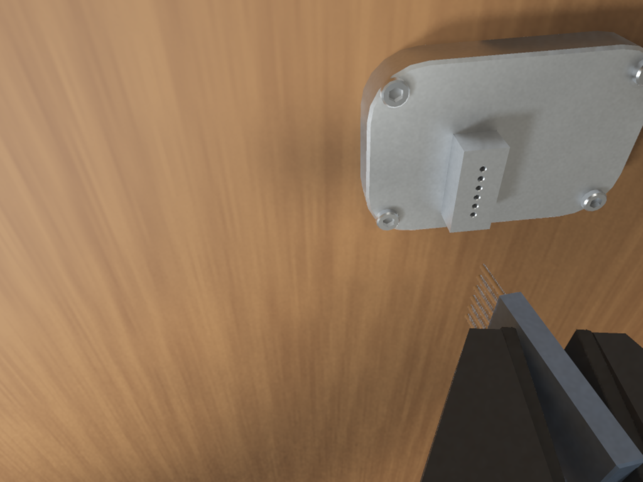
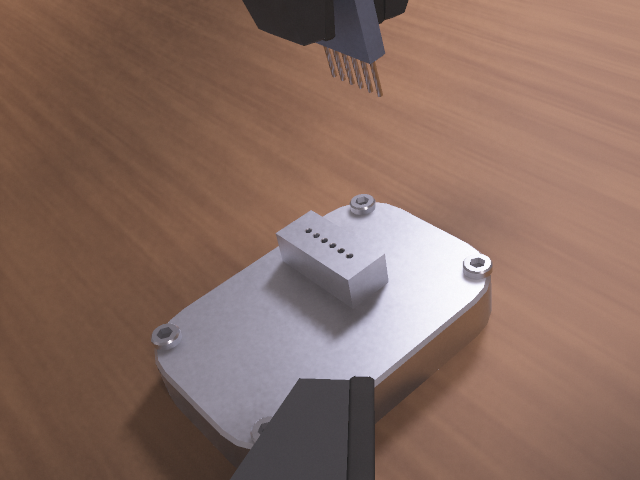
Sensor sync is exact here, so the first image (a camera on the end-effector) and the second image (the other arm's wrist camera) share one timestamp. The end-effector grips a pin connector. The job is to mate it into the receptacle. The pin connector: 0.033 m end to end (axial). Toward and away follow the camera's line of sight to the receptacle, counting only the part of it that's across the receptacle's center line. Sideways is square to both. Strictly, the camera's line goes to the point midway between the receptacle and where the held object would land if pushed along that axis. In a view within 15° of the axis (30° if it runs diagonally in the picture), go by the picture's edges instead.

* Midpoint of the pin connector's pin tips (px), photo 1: [474, 292]
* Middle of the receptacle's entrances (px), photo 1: [477, 193]
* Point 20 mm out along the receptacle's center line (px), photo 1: [513, 251]
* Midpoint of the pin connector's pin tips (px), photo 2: [356, 85]
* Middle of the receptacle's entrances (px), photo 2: [328, 242]
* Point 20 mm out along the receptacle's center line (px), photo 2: [312, 161]
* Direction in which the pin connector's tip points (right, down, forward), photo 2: [0.26, 0.69, 0.68]
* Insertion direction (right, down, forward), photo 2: [0.15, 0.76, 0.63]
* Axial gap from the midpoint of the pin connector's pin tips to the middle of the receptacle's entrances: 31 mm
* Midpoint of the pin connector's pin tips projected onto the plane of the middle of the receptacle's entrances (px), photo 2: [375, 217]
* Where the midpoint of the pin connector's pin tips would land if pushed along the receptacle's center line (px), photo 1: [428, 191]

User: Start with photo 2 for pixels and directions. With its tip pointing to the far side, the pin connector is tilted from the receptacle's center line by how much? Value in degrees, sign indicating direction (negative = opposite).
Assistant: 4.2

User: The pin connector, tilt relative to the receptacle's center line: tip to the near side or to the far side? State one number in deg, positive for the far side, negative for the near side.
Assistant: 4.2

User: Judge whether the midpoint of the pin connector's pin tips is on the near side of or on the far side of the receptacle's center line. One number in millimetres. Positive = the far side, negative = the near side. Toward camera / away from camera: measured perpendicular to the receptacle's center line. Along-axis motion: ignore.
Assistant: 6

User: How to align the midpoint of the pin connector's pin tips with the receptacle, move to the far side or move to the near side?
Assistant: Near side

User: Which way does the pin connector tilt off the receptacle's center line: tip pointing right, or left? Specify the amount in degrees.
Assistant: 6.2° right

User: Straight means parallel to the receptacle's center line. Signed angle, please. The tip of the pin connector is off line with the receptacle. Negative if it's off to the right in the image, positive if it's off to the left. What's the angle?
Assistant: -6.2°

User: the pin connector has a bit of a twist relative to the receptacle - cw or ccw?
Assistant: cw

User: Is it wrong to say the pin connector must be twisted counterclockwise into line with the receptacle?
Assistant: No

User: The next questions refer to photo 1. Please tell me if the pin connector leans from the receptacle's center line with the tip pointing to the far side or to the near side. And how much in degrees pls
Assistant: 4.0° to the near side
